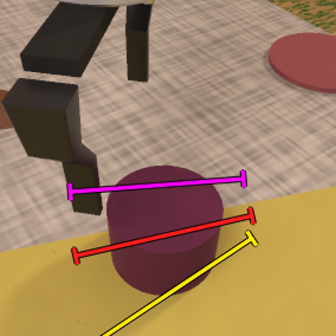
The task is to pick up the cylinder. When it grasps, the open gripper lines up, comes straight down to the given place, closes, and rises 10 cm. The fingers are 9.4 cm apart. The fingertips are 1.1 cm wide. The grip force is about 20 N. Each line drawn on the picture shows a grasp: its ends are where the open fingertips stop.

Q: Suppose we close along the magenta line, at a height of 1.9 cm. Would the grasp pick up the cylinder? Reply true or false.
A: false
